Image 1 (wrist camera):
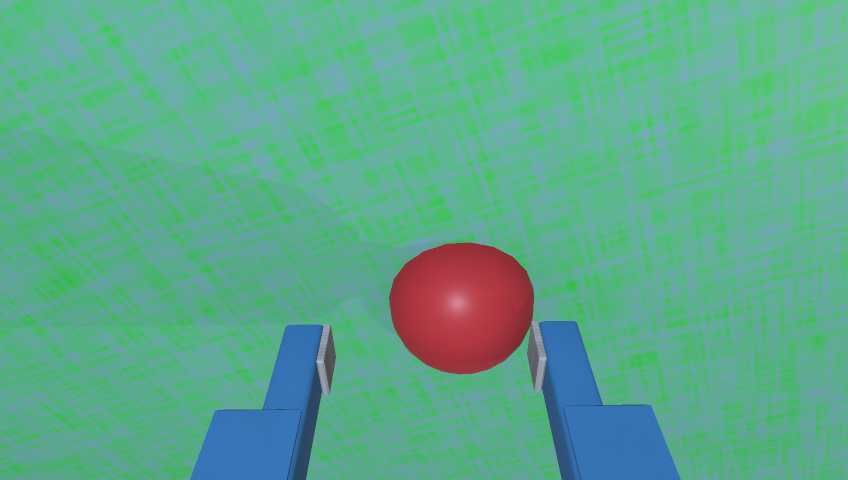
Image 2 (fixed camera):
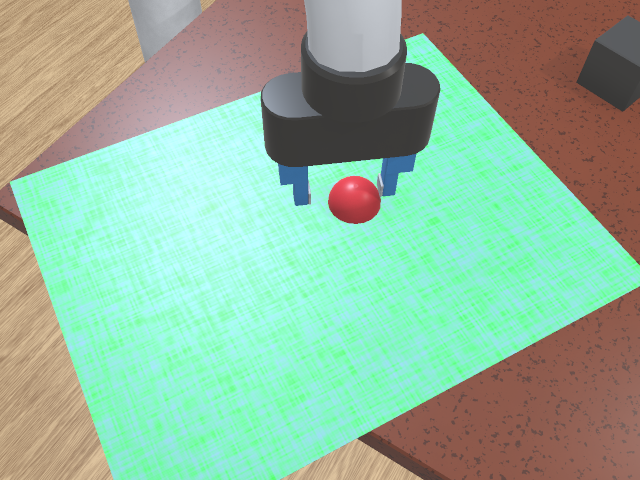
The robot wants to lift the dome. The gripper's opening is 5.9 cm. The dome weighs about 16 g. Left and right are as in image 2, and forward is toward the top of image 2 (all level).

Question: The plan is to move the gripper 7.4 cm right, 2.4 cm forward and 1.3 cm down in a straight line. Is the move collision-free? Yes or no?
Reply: No
